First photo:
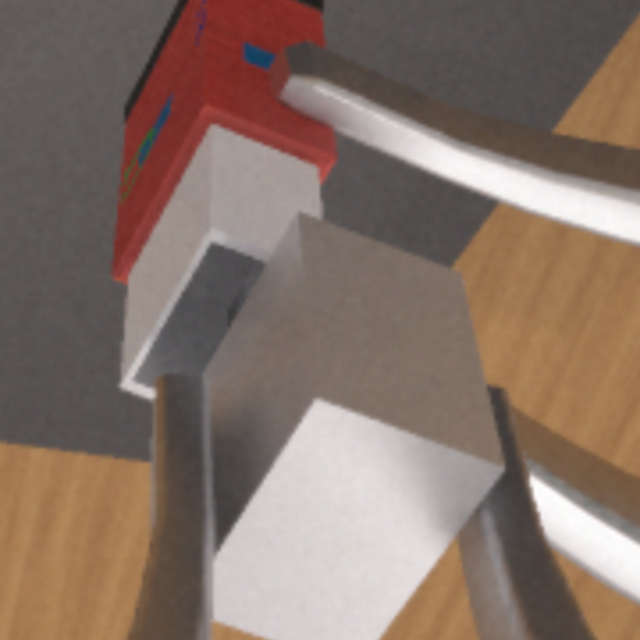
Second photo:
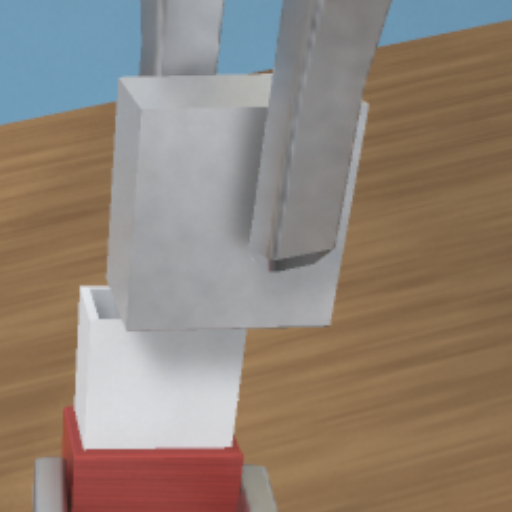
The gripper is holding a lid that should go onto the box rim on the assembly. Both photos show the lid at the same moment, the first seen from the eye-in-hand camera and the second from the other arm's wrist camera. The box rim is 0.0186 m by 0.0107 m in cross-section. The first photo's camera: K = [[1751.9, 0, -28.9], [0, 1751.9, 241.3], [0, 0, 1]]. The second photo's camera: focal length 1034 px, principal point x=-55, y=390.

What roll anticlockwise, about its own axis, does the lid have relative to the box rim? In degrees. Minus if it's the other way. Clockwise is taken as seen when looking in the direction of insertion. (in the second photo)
0.7
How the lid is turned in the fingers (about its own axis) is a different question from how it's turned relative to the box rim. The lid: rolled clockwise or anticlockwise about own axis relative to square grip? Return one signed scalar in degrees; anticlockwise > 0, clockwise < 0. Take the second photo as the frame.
-21.7
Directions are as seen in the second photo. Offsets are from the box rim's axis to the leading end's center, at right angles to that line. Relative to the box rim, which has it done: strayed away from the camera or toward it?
toward
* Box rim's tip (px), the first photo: x=220, y=332
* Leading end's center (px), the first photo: x=316, y=340
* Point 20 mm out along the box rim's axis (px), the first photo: x=220, y=486
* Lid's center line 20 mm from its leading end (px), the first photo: x=332, y=502
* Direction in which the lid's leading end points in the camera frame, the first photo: [0.10, -0.55, 0.83]
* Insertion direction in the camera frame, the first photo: [0.12, -0.54, 0.83]
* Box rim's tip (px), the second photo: x=160, y=302
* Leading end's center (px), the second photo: x=211, y=303
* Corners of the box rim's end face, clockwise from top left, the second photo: x=79, y=286, x=226, y=284, x=248, y=318, x=90, y=321
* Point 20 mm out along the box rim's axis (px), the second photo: x=174, y=138
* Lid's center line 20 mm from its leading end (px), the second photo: x=231, y=130
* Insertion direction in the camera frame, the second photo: [0.02, 0.88, 0.47]
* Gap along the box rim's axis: 2.6 mm
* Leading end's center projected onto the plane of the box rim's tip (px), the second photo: x=209, y=324
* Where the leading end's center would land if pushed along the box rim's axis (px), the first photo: x=315, y=322
